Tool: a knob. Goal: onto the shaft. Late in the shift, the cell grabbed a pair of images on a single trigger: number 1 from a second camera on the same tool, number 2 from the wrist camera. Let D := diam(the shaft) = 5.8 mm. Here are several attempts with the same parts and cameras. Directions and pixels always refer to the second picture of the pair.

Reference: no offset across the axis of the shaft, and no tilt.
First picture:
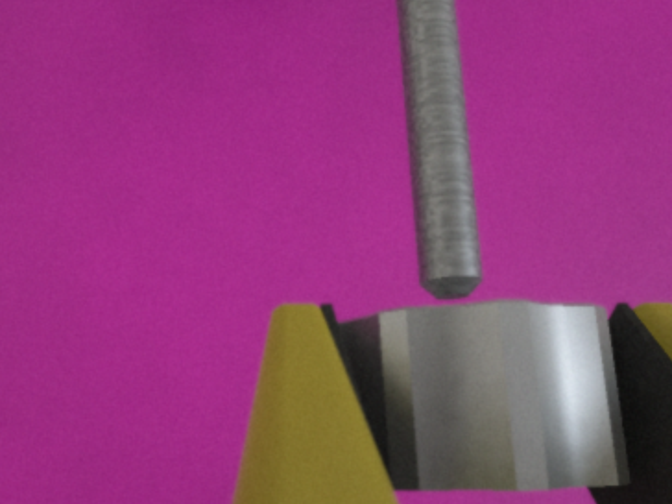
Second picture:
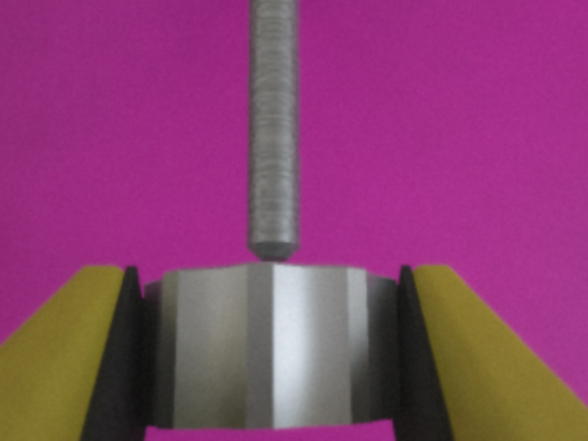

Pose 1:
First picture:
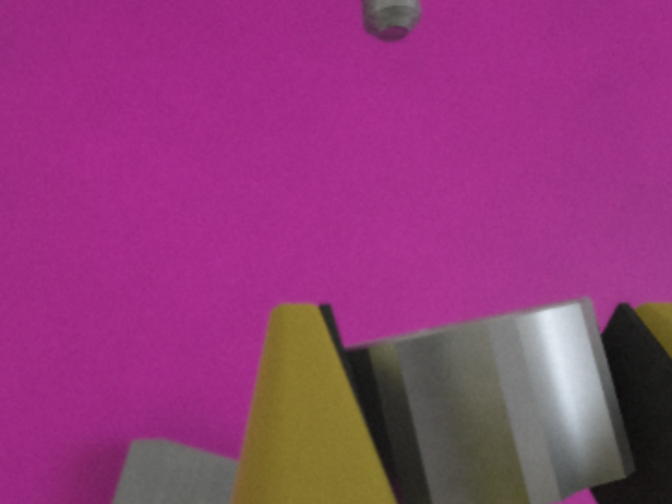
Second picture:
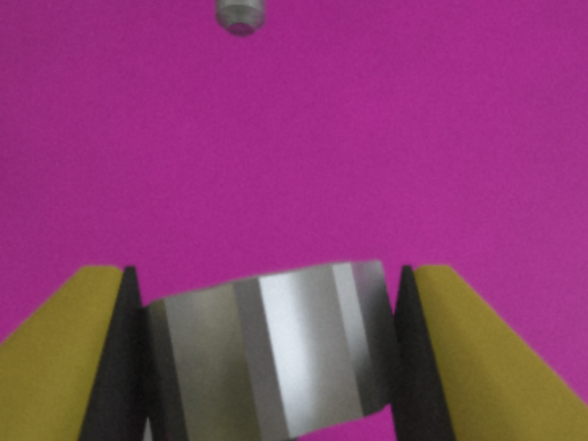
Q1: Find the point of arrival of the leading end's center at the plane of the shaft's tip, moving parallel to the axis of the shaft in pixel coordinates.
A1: [256, 30]

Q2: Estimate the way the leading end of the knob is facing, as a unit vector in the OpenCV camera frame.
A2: [-0.21, -0.97, 0.11]

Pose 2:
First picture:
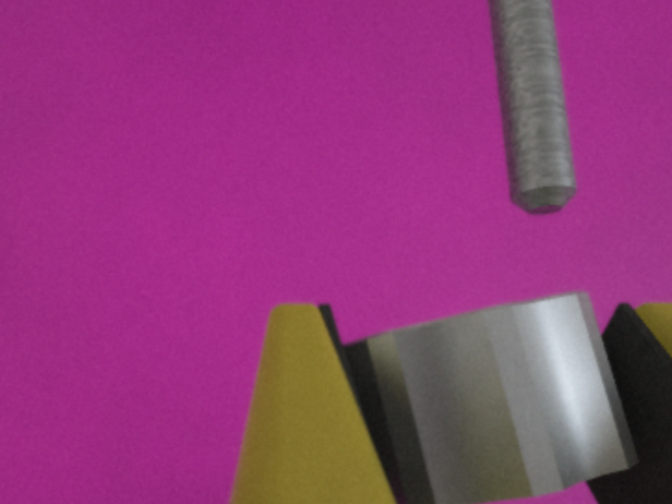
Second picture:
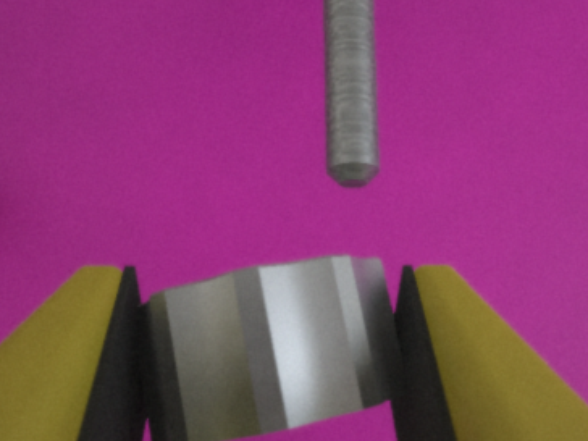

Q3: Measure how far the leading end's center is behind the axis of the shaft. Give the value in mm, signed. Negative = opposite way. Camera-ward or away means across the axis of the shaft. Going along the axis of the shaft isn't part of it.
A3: 3

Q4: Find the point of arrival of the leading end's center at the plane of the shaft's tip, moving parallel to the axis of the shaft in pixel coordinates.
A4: [260, 191]

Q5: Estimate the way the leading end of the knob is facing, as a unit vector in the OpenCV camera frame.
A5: [-0.21, -0.96, 0.17]
